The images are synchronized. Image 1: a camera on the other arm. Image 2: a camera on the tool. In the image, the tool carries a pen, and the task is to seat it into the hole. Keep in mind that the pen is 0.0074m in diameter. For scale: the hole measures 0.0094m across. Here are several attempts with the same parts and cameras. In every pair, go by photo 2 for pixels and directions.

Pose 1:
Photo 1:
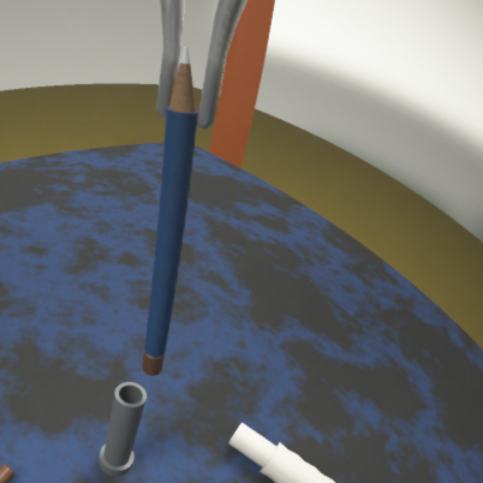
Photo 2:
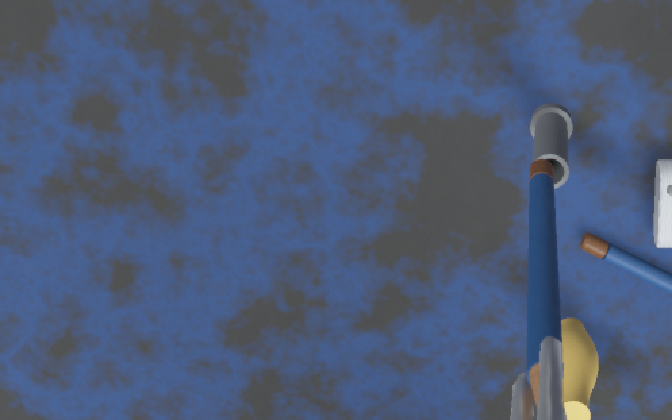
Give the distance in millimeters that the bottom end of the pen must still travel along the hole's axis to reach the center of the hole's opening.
12 mm

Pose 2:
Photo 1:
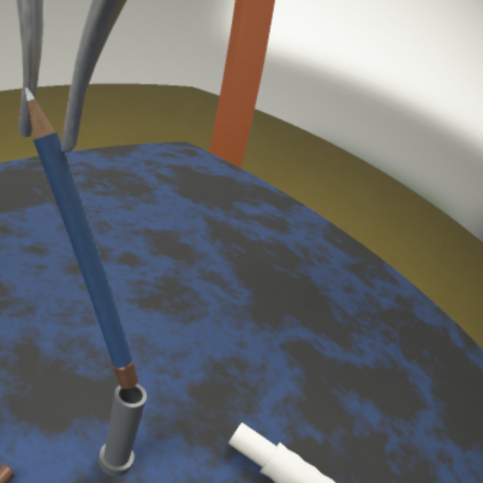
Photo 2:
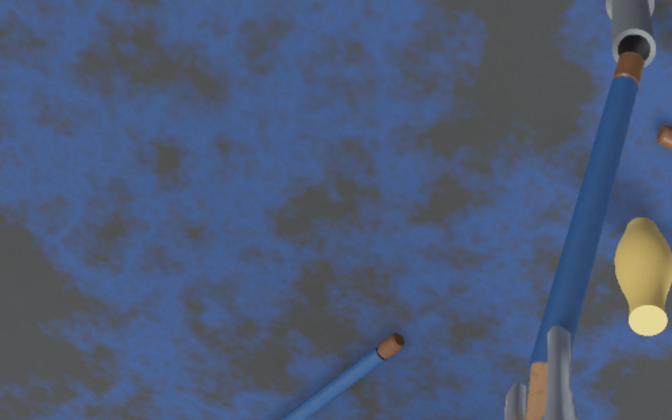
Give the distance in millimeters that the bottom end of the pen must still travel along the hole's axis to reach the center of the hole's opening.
5 mm
